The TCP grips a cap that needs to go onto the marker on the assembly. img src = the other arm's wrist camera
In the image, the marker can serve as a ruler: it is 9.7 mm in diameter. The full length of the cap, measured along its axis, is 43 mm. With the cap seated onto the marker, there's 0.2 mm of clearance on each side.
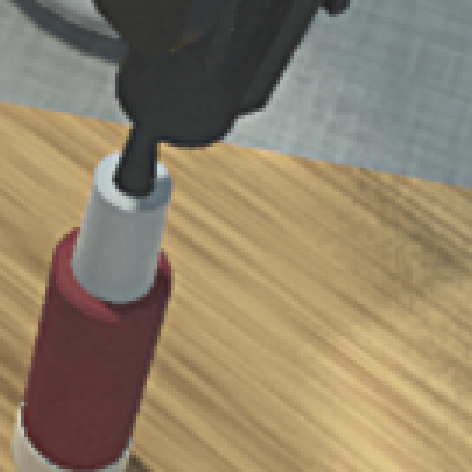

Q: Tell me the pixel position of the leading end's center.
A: [175, 97]
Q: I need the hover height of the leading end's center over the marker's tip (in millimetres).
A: 4 mm
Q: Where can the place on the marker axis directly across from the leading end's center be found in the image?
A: [155, 93]
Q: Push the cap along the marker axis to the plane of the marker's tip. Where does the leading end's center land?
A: [168, 123]
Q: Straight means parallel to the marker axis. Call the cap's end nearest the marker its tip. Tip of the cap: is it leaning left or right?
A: Left.
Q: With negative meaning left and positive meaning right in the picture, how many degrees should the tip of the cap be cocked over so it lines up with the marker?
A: 8°
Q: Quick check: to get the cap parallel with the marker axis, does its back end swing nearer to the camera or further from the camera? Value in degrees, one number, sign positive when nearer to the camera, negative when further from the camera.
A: -4
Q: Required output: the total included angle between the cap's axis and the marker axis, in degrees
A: 9 deg
